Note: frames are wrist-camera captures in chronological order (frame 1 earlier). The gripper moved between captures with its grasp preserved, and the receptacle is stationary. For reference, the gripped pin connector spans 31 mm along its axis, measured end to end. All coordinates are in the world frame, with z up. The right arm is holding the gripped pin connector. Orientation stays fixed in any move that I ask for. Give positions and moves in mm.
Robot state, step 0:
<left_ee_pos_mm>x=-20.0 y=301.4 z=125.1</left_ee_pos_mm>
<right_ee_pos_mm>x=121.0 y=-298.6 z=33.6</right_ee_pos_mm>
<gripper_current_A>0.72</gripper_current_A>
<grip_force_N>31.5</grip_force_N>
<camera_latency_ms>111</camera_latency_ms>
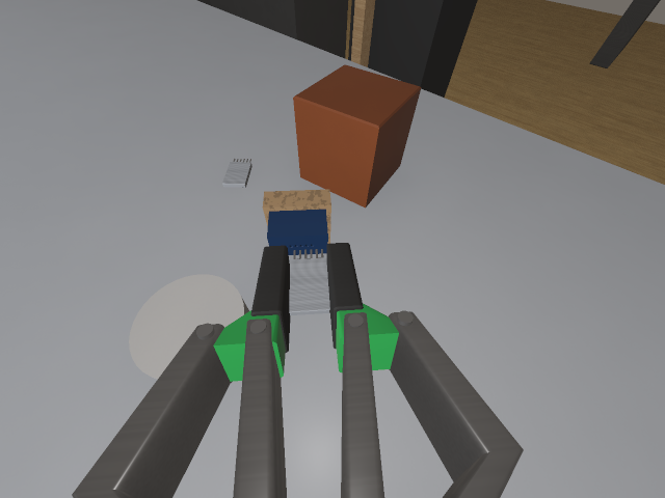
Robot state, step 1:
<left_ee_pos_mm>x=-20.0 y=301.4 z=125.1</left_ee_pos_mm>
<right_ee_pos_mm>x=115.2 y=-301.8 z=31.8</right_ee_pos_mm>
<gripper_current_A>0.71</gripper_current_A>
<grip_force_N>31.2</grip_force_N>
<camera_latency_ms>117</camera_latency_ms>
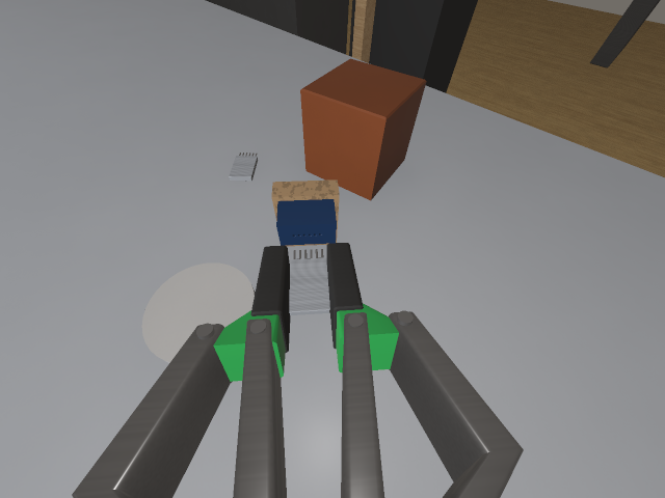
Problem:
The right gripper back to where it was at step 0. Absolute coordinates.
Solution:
x=121.0 y=-298.6 z=33.6
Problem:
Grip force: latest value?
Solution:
31.2 N
